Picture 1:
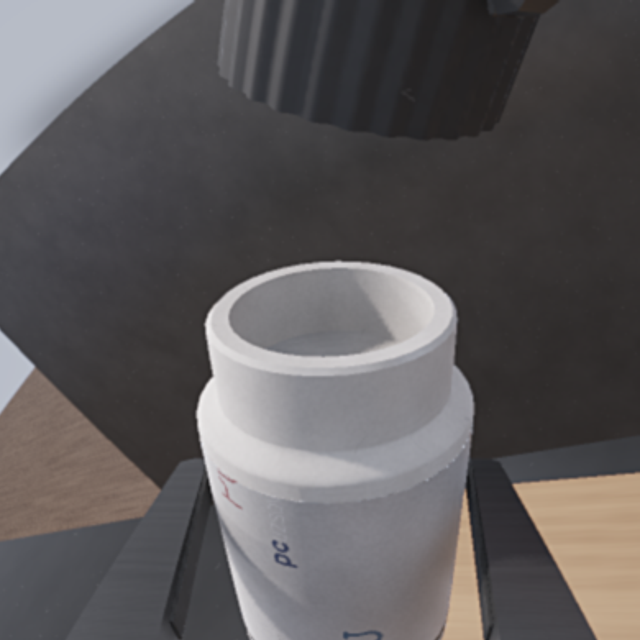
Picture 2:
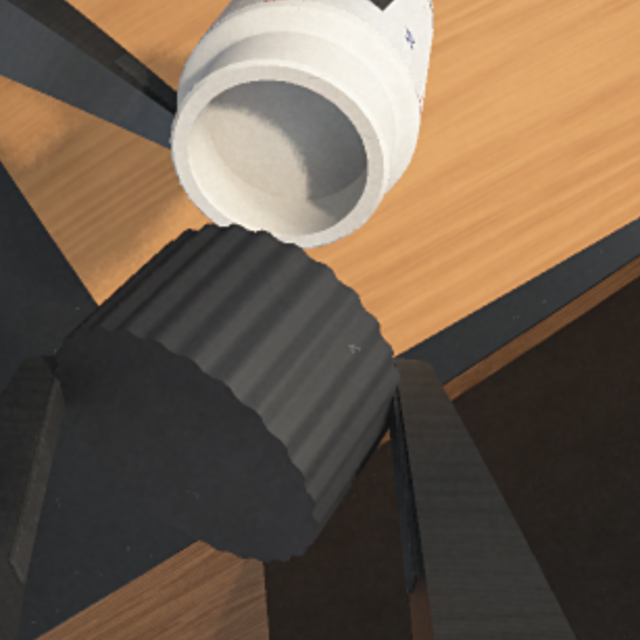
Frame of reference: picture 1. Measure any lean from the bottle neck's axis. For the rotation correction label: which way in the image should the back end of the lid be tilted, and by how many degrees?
Left, 12°

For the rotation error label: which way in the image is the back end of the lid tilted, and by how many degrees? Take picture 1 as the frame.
Right, 12°

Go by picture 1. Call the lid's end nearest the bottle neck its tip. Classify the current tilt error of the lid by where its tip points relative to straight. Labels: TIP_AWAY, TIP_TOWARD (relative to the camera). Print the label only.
TIP_AWAY

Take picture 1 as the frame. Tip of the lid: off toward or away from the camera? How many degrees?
Away, 15°

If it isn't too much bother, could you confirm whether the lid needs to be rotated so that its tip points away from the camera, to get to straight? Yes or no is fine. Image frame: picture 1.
No

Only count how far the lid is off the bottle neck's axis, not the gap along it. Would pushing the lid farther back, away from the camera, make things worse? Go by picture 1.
Yes

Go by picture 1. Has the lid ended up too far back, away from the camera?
Yes

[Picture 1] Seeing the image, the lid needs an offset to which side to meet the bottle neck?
The left

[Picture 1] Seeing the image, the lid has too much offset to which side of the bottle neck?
The right

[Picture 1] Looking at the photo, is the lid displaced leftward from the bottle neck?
No
